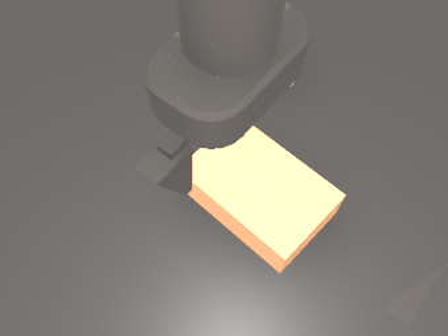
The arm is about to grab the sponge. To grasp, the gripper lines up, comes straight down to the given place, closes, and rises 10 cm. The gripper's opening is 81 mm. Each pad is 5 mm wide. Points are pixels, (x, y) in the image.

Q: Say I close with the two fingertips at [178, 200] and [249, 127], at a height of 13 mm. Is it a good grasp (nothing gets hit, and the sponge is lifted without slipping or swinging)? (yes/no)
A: yes
